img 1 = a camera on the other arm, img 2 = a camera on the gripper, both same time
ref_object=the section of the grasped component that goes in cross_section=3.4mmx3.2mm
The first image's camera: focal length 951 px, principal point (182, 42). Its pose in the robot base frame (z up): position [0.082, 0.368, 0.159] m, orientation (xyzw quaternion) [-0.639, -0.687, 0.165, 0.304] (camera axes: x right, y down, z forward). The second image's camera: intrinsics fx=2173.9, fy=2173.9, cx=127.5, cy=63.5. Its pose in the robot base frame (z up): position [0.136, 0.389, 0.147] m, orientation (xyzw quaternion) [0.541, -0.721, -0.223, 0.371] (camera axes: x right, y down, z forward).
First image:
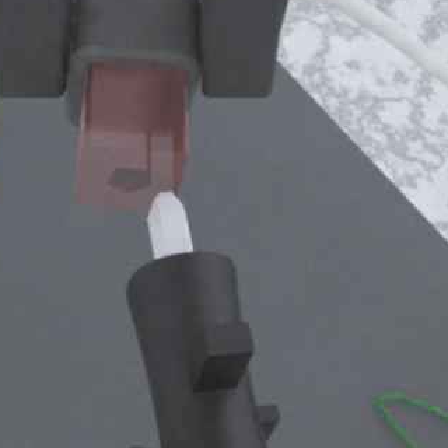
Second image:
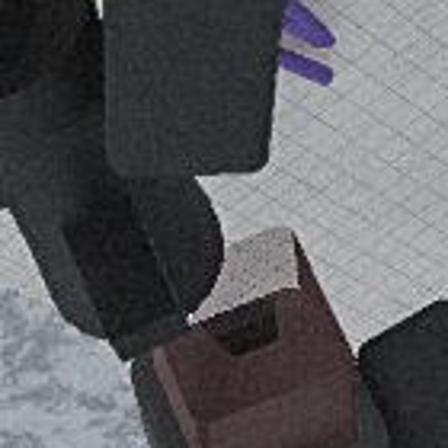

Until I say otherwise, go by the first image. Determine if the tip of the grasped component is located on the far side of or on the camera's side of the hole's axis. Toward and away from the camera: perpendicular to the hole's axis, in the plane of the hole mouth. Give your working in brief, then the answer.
The first image: tip at (164, 196), hole at (129, 180)
The second image: tip at (172, 316), hole at (243, 322)
Let g be the gap along the axis, d the offset away from the first image's camera, and s the offset to the right in the first image
s ≈ 3.0 mm
In the first image it looks 1.4 mm out along the axis: 0.82 g + 0.57 d - 0.01 s = 1.4
In the second image it looks 0.9 mm out along the axis: 0.46 g + 0.82 d - 0.33 s = 0.9
Solving: g = 0.2 mm, d = 2.2 mm
So: far side
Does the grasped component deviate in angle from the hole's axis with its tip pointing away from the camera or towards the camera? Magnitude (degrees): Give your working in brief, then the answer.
If it were straight, the grasped component would be seen about 56° from end-on
It's seen about 58° from end-on
Its tail end leans 58 - 56 = 2° away from the camera, so its tip points towards the camera
So: towards, 2 deg
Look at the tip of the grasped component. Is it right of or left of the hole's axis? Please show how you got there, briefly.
Tip at (164, 196), hole at (129, 180)
Gap along the axis ≈ 0.3 mm
Pushed straight in, it lands at (164, 194)
Its miss has a component of 35.0 px right
Scale that way ≈ 11.47 px/mm
Offset = 35.0 / 11.47 = 3.1 mm
So: right
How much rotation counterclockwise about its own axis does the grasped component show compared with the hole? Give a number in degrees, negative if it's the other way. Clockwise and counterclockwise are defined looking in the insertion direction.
0
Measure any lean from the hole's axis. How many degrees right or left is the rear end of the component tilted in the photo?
9° right.
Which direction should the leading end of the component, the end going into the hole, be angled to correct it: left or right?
right
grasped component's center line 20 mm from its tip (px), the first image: (208, 424)
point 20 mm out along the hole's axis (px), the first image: (123, 410)
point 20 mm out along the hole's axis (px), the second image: (210, 113)
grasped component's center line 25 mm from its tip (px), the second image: (25, 78)
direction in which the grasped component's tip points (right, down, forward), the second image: [0.27, 0.50, 0.83]
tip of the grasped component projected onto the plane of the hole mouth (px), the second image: (173, 318)
